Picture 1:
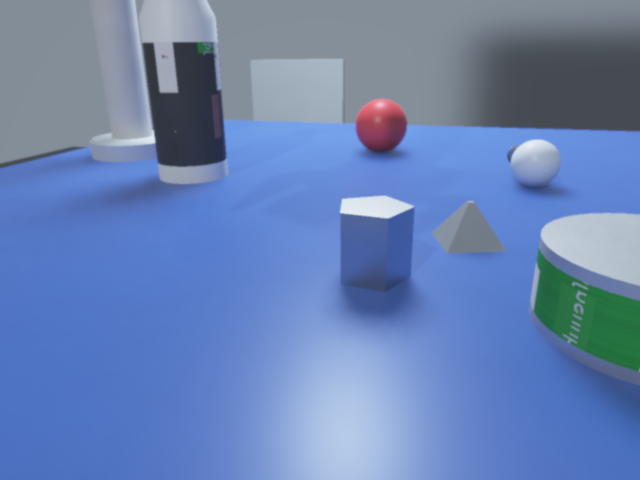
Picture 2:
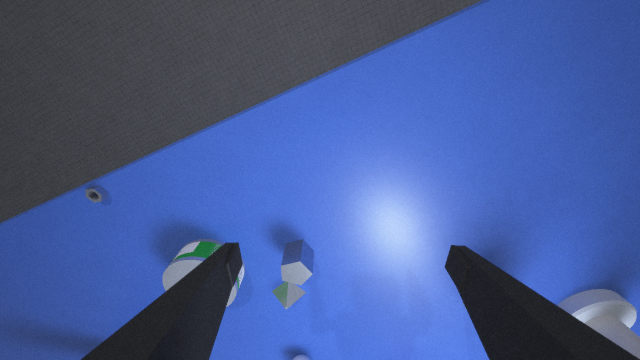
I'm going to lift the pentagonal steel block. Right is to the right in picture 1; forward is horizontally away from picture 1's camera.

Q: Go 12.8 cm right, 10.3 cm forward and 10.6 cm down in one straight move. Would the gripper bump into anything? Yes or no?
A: No
